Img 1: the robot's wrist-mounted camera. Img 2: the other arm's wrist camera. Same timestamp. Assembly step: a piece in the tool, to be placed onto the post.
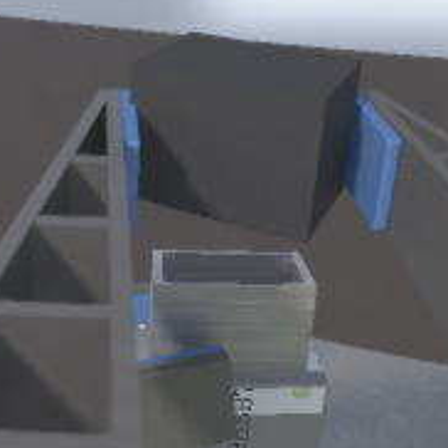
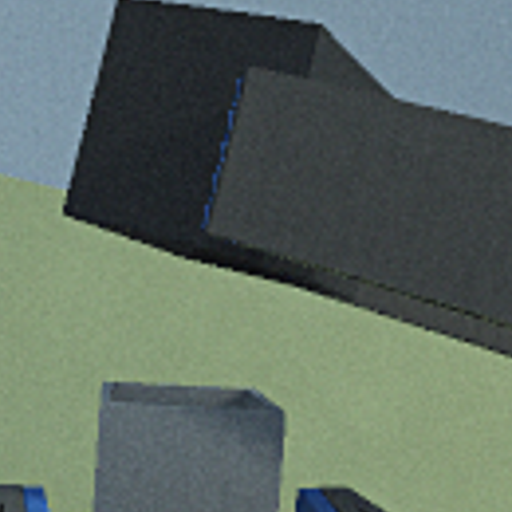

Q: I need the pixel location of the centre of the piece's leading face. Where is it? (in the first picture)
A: (239, 193)

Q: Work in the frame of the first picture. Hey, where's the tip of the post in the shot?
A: (230, 267)

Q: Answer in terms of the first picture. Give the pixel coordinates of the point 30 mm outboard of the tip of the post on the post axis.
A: (241, 91)

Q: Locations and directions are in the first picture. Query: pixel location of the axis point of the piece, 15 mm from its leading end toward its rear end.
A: (247, 106)

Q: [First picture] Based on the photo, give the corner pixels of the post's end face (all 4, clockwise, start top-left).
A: (153, 249), (298, 251), (316, 285), (153, 284)

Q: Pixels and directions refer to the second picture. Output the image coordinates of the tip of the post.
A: (185, 395)

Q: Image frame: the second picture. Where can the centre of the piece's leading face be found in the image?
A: (218, 261)

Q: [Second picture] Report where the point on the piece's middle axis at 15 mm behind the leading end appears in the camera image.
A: (254, 119)

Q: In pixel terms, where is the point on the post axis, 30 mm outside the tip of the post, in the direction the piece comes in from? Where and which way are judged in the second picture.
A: (198, 101)

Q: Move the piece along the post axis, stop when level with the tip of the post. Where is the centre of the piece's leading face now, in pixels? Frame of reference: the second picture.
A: (211, 396)

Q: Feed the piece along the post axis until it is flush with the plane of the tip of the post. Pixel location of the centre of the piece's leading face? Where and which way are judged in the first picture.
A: (233, 273)

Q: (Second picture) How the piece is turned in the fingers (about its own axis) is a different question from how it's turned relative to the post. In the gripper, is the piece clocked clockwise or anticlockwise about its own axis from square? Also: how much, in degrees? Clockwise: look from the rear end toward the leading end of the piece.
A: 31 degrees clockwise

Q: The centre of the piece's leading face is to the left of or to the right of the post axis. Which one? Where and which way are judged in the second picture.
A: right

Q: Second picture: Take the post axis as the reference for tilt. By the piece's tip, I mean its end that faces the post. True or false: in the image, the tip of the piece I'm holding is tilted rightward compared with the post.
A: False

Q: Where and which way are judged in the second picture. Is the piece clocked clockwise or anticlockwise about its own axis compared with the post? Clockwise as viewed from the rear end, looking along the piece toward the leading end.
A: clockwise

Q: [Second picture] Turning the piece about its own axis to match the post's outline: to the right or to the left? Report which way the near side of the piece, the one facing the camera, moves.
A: right
